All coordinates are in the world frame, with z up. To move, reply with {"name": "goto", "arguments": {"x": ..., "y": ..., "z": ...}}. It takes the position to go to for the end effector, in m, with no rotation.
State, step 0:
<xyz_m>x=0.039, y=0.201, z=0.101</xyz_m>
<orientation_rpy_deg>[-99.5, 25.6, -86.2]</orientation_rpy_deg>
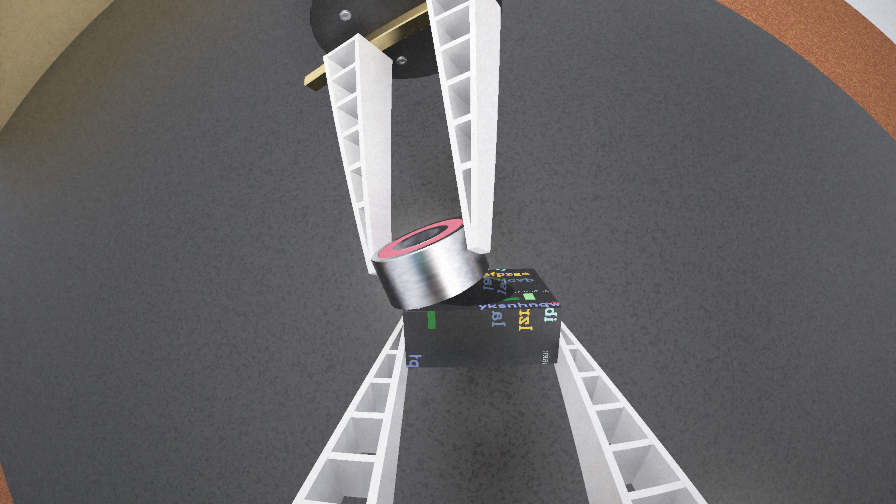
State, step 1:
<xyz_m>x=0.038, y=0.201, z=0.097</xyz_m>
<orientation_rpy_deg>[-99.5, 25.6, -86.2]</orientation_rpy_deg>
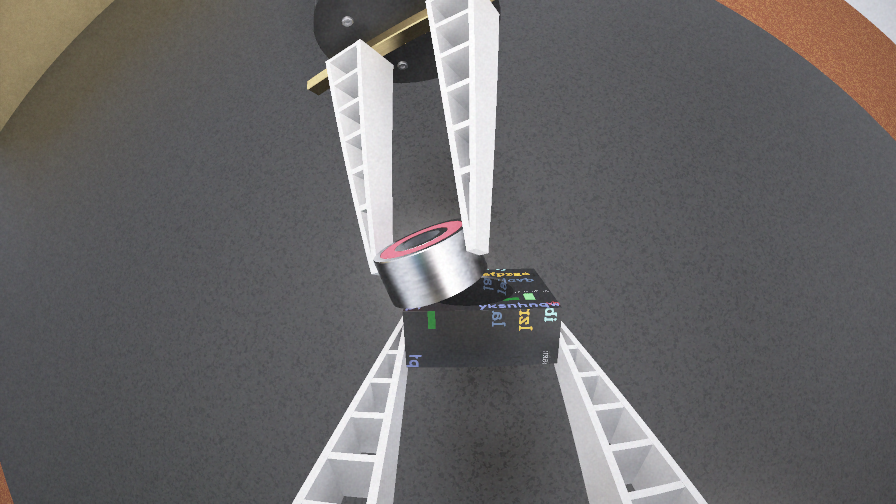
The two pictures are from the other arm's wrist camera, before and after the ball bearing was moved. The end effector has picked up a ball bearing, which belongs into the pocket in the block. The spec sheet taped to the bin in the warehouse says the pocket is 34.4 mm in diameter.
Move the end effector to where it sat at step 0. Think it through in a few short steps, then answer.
Now at x=0.038, y=0.201, z=0.097
Move by x=0.001, y=0.000, z=0.004
x: 0.038 + 0.001 = 0.039
y: 0.201 + 0.000 = 0.201
z: 0.097 + 0.004 = 0.101
Final answer: {"name": "goto", "arguments": {"x": 0.039, "y": 0.201, "z": 0.101}}
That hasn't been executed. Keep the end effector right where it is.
{"name": "goto", "arguments": {"x": 0.038, "y": 0.201, "z": 0.097}}
